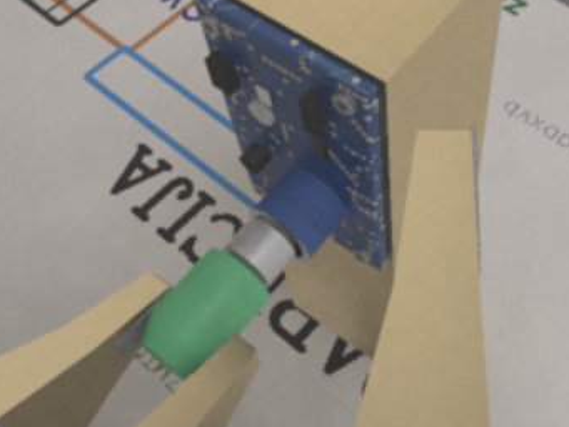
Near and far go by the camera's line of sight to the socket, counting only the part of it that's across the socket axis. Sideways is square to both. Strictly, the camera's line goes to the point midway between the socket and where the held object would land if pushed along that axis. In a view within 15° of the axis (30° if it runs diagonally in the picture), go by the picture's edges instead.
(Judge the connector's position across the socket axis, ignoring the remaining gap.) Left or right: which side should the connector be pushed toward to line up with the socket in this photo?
right

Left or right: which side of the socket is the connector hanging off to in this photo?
left

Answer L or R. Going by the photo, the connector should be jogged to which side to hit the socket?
R

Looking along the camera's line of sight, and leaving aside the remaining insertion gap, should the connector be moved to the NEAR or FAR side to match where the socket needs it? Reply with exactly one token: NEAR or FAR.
FAR

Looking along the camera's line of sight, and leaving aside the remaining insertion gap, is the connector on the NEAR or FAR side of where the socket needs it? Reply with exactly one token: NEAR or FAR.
NEAR

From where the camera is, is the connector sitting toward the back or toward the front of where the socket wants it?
front
